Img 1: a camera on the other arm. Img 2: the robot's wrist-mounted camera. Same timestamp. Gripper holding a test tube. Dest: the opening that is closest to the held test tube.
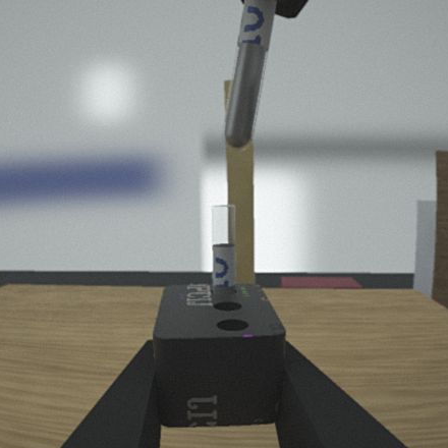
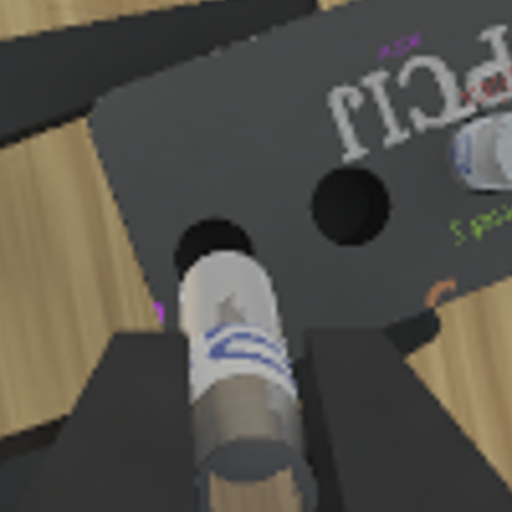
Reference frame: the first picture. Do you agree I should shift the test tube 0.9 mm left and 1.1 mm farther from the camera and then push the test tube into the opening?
No. Swing the test tube's back end 11 deg left and 3 deg farther from the camera, pivoting on its leading end. Then make that move, and slide it straight in.
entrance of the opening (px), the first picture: (232, 324)
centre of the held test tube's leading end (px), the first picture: (234, 150)
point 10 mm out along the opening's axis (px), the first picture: (232, 291)
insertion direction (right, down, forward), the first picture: [0.02, 0.97, 0.24]
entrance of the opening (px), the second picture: (214, 258)
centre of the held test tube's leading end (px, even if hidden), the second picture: (224, 286)
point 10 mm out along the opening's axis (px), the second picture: (217, 260)
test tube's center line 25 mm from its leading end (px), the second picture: (235, 361)
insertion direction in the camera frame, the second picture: [-0.01, 0.07, 1.00]
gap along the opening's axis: 48.6 mm
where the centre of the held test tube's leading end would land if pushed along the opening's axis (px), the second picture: (207, 268)
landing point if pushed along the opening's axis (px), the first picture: (235, 326)
